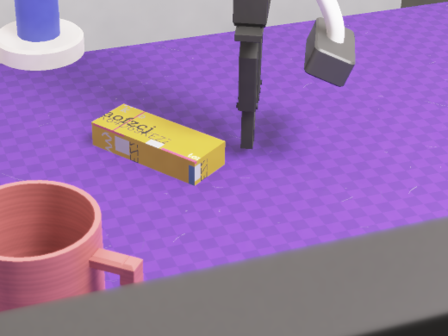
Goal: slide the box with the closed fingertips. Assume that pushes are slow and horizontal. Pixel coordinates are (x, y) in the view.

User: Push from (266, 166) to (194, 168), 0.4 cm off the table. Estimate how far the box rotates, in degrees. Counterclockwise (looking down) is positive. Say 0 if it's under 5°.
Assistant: -9
